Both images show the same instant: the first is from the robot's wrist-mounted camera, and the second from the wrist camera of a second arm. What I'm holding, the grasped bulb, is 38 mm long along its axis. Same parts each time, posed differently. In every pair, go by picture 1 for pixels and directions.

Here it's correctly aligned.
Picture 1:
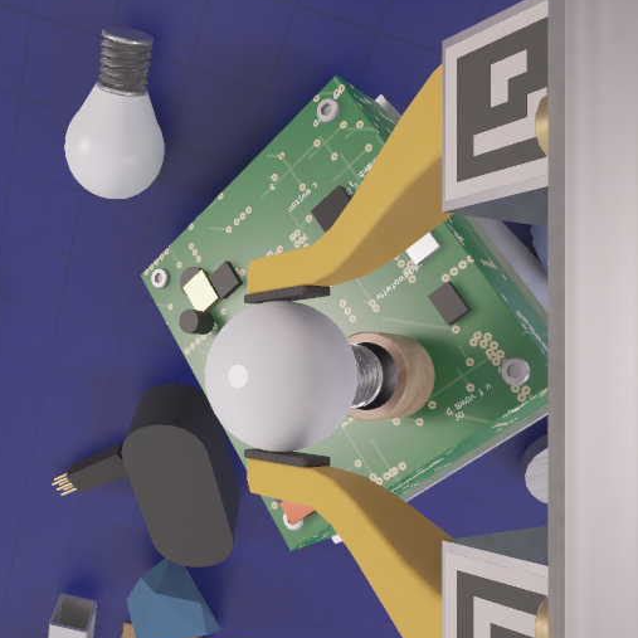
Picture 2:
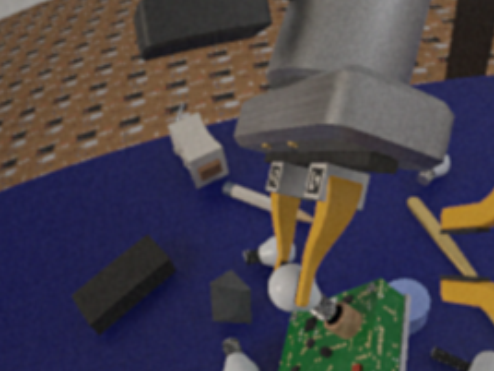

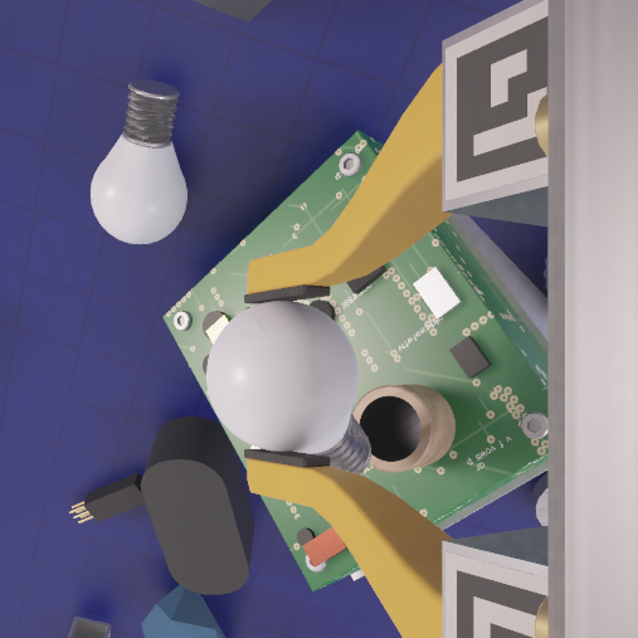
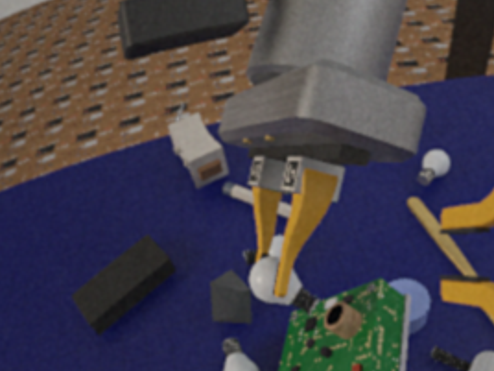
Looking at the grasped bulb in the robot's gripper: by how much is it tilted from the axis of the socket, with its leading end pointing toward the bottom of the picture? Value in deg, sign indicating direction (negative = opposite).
32.8
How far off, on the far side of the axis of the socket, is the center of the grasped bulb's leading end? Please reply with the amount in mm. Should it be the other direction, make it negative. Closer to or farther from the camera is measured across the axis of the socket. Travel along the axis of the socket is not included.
3.2
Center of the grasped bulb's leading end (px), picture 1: (341, 456)
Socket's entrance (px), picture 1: (389, 428)
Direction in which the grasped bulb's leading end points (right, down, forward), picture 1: [0.48, 0.56, 0.68]

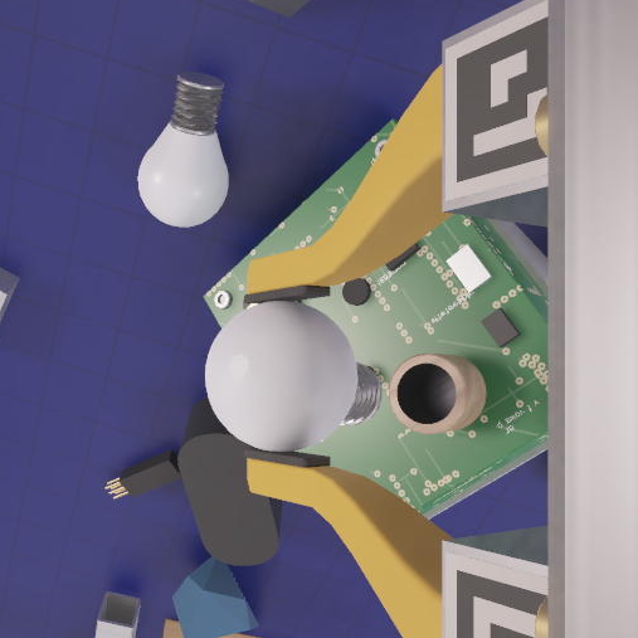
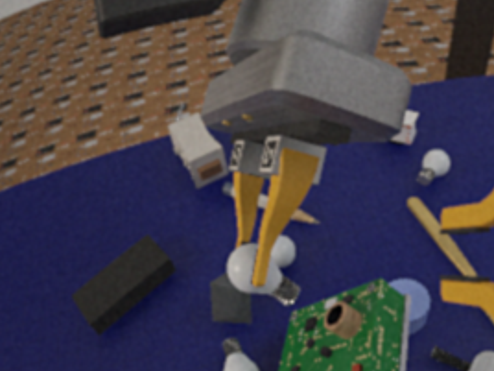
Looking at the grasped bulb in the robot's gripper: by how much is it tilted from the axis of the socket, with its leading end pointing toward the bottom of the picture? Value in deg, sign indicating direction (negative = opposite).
7.4
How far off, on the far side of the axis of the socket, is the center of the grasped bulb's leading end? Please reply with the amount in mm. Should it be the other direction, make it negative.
3.2
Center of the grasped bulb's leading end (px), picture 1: (353, 394)
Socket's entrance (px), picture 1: (425, 393)
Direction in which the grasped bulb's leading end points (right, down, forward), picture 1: [0.59, 0.13, 0.80]

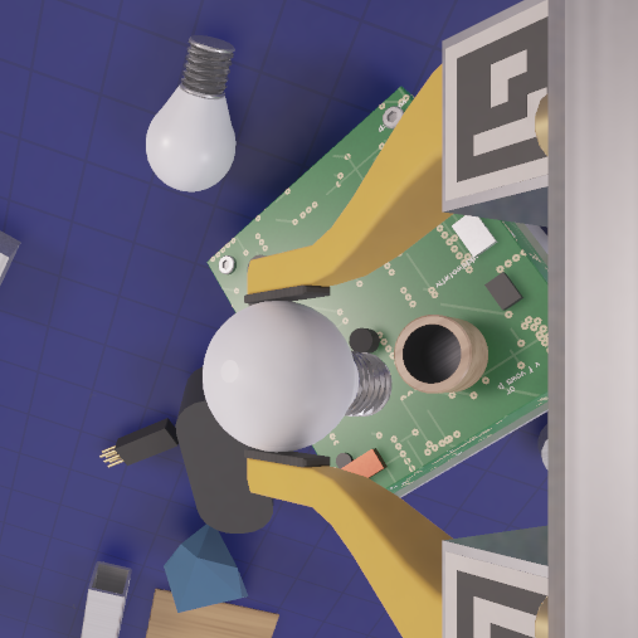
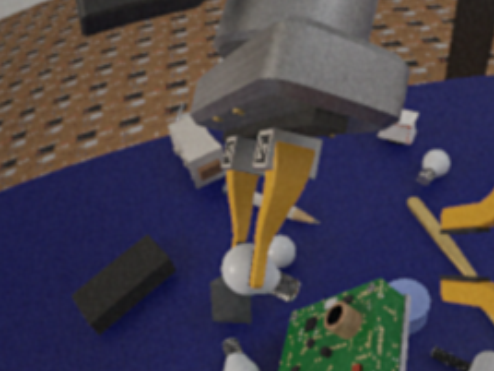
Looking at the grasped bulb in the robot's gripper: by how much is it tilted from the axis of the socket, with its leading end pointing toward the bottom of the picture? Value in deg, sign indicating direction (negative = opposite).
3.3
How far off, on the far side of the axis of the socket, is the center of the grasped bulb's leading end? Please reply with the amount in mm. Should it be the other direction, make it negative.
1.1
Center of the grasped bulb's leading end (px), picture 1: (364, 385)
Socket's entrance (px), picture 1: (431, 353)
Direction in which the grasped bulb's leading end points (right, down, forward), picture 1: [0.67, 0.06, 0.74]

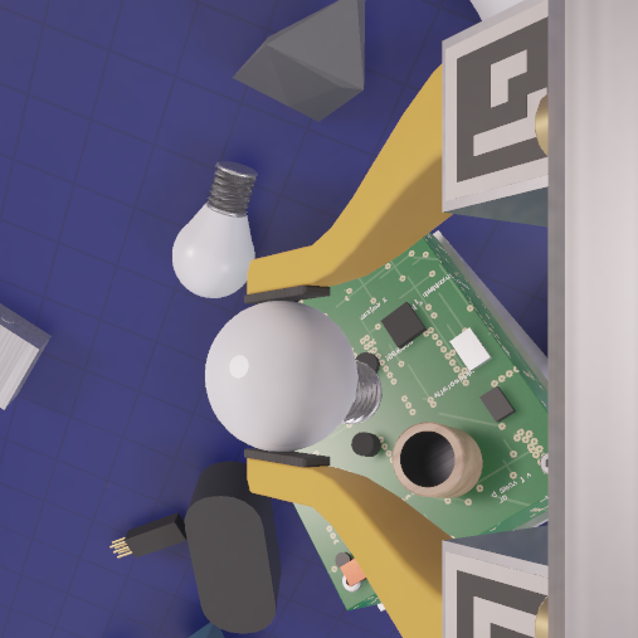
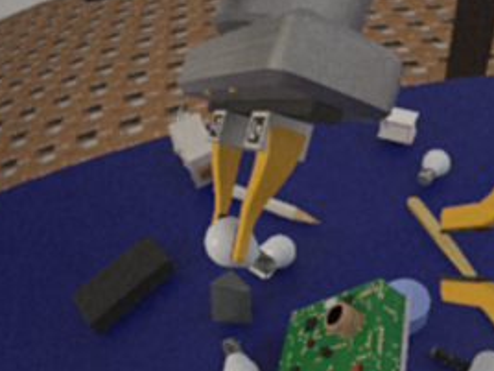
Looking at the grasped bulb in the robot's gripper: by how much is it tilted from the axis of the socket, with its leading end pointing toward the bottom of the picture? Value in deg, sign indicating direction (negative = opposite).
-1.5
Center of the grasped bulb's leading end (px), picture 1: (353, 393)
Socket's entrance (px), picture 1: (426, 459)
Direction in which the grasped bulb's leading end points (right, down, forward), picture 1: [0.59, 0.12, 0.80]

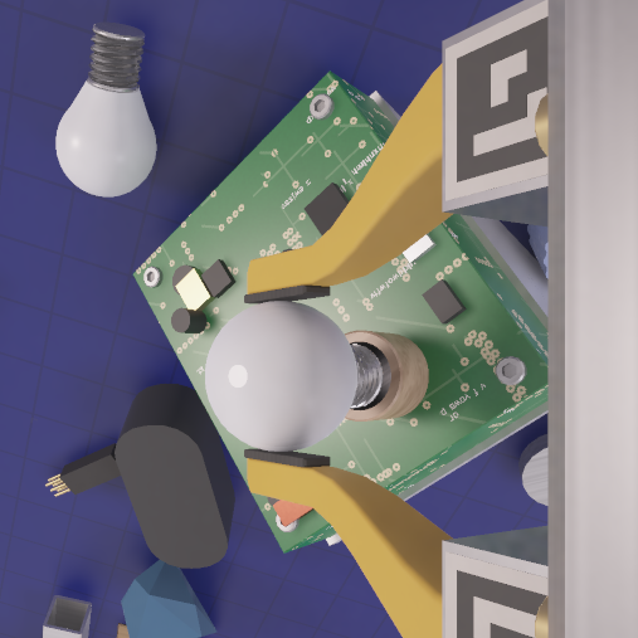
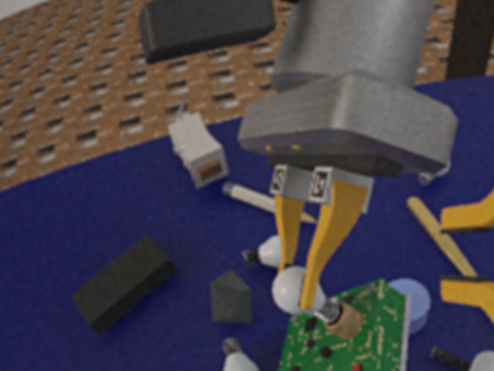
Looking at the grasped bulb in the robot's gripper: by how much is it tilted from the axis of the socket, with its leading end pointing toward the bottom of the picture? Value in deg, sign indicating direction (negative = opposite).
0.0
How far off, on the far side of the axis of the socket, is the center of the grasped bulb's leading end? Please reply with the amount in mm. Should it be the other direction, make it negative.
-0.1
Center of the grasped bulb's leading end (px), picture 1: (354, 376)
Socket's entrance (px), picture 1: (358, 376)
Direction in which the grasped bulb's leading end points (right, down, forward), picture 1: [0.60, 0.00, 0.80]
